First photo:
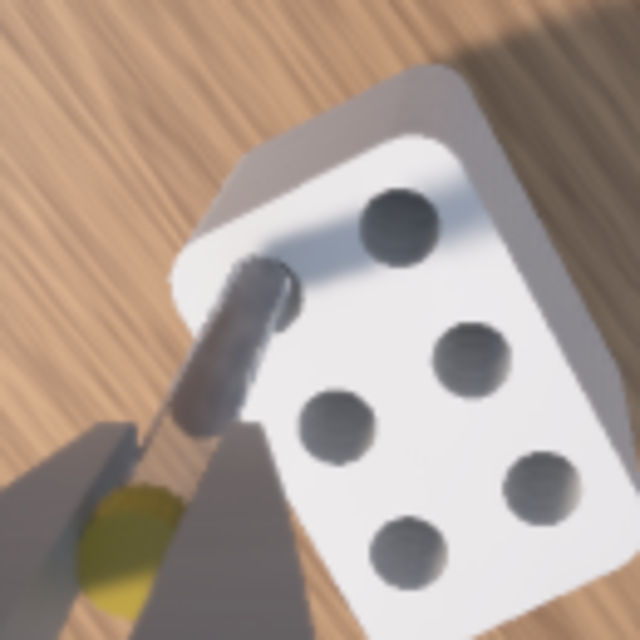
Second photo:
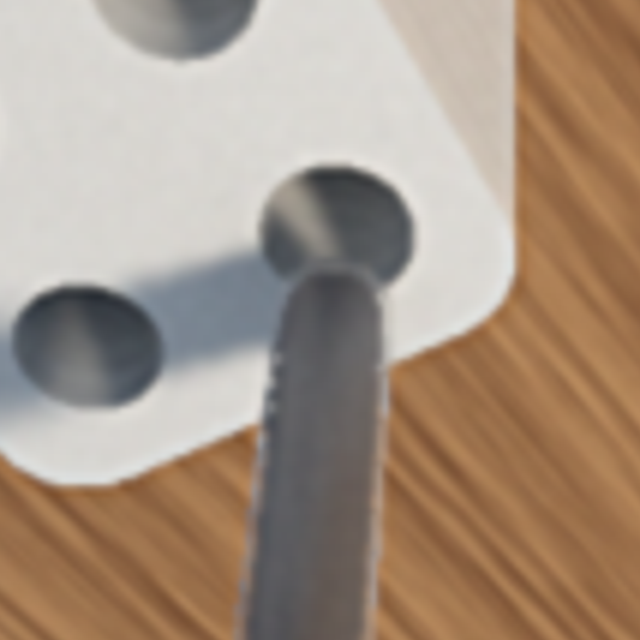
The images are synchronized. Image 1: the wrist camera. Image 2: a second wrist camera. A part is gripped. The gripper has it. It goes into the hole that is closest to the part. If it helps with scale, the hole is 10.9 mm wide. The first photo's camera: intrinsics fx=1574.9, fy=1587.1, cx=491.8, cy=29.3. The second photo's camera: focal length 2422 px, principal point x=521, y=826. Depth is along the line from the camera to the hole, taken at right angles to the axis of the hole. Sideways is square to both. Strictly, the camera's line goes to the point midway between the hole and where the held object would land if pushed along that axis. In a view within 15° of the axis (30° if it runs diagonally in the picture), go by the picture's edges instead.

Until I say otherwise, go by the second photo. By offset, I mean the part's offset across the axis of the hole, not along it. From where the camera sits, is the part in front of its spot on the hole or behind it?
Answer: behind
